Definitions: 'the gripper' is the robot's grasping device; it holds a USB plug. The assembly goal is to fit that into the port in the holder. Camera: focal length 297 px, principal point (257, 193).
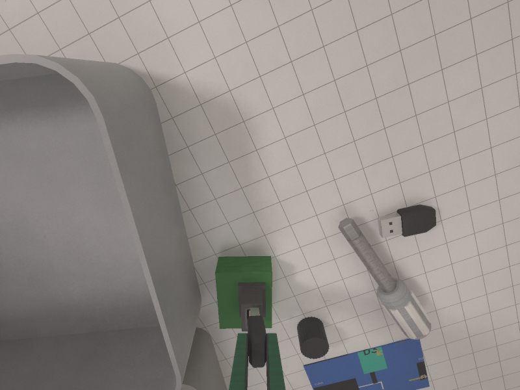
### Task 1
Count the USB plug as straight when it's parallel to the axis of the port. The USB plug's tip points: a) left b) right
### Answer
a

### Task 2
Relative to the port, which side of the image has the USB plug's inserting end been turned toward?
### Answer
Left

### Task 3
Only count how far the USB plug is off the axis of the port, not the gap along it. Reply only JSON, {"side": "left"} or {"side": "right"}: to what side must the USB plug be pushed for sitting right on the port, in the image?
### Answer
{"side": "left"}

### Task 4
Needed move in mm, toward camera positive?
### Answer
-5.2 mm

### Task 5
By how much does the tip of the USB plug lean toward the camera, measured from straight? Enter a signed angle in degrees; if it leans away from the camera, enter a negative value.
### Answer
-16.3°
